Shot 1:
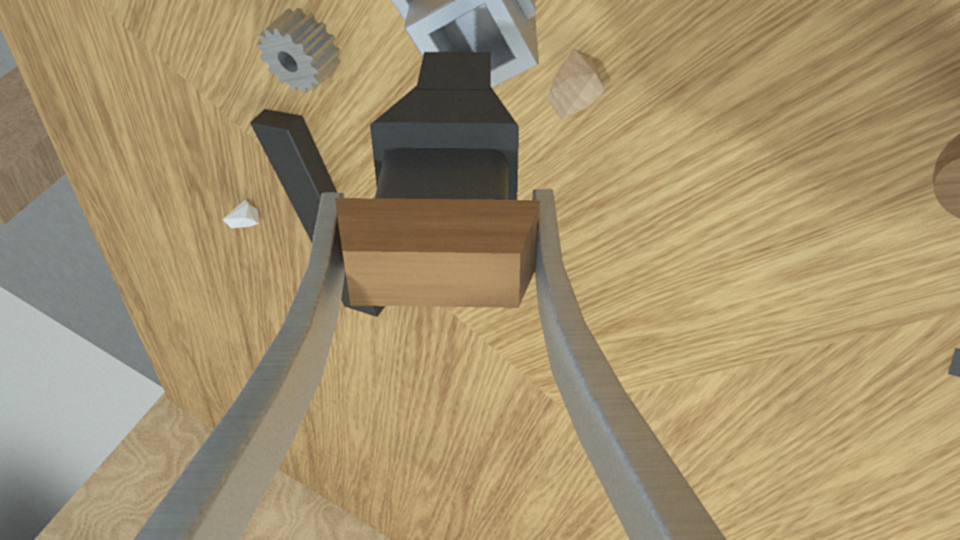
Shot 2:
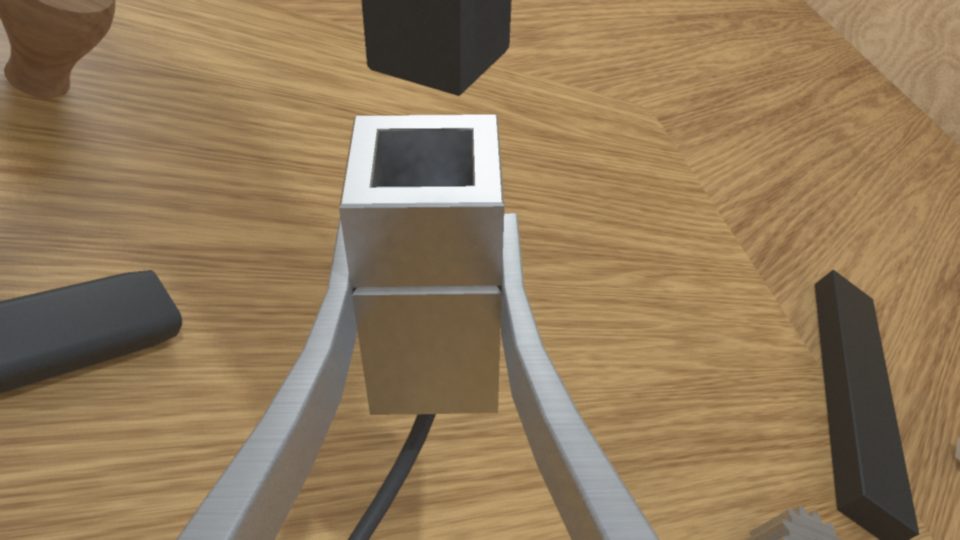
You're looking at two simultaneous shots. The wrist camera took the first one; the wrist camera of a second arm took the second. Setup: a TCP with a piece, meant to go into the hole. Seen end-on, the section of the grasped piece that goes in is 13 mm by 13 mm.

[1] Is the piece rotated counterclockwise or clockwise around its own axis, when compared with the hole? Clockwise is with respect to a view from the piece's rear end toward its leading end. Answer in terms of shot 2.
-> Clockwise

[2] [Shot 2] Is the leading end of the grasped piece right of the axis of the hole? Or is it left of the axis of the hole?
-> Right

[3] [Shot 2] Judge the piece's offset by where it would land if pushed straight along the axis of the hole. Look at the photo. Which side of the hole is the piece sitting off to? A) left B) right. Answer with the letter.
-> B

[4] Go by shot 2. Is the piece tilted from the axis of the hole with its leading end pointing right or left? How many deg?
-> Left, 1 degree

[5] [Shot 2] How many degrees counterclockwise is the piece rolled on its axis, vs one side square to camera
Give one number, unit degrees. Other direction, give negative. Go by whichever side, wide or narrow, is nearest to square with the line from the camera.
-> -30

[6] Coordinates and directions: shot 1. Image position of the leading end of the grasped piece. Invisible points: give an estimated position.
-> (458, 81)

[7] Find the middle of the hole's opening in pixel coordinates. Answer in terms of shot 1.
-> (472, 46)

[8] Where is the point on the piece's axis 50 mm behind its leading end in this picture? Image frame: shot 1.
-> (439, 227)

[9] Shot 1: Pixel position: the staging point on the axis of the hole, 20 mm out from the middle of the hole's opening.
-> (468, 87)

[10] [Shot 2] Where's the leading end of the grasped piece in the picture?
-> (439, 61)

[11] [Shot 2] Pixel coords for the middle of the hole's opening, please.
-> (424, 156)

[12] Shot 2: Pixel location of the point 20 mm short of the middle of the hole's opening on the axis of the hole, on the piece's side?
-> (416, 19)

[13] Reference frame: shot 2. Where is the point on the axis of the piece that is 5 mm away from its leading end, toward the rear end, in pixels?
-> (439, 23)

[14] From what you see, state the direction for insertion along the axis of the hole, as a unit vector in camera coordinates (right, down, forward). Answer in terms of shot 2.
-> [0.00, 0.73, 0.69]

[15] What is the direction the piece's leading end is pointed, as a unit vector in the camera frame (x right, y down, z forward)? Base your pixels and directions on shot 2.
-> [-0.02, 0.73, 0.68]

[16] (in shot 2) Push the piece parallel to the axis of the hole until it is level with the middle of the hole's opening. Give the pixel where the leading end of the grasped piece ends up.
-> (443, 156)

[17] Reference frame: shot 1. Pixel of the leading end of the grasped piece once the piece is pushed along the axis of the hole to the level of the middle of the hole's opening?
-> (461, 51)
